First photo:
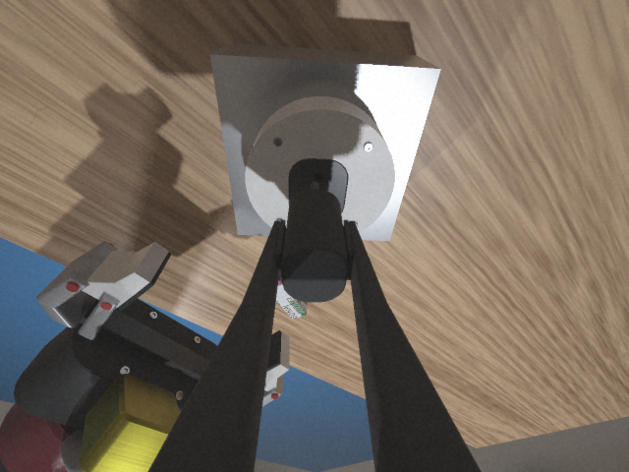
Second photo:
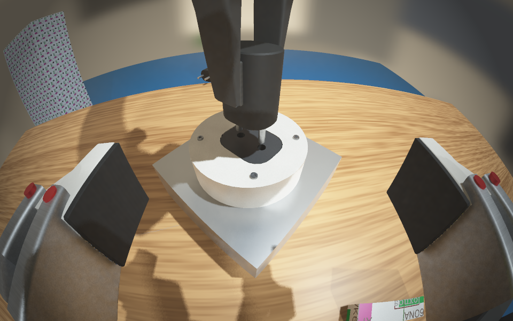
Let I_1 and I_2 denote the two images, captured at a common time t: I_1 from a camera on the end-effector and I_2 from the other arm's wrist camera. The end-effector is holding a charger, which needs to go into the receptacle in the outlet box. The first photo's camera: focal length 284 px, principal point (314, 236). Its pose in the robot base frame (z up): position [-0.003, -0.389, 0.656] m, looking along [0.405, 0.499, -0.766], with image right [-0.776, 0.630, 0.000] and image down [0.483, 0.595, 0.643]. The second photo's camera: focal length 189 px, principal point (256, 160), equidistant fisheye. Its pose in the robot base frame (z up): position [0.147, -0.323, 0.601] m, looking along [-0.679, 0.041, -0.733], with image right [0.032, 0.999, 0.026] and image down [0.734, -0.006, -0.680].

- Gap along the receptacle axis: 6.1 mm
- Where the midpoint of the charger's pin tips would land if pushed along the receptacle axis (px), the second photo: (249, 142)
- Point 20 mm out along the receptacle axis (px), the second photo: (251, 116)
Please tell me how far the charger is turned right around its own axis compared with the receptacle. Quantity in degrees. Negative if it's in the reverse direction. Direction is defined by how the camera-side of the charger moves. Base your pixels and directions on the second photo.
2
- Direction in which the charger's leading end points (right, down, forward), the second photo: [-0.03, 0.68, 0.73]
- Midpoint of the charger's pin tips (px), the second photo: (250, 135)
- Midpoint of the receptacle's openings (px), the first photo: (317, 192)
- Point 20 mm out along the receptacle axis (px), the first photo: (317, 212)
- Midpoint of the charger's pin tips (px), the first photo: (314, 199)
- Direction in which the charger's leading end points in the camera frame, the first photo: [0.00, -0.64, 0.77]
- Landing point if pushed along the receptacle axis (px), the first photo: (314, 193)
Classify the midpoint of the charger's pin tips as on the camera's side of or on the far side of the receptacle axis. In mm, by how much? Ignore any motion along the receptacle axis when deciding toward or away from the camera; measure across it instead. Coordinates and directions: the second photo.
Camera's side, 1.7 mm
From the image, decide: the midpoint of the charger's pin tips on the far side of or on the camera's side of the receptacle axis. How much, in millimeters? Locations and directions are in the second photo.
Camera's side, 1.7 mm
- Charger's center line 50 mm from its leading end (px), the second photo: (250, 60)
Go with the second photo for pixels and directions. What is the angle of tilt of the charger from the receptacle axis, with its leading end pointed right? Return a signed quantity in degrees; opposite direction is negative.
0
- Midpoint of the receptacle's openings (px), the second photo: (250, 140)
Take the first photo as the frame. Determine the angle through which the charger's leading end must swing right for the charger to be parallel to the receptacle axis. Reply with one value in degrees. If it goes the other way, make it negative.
0
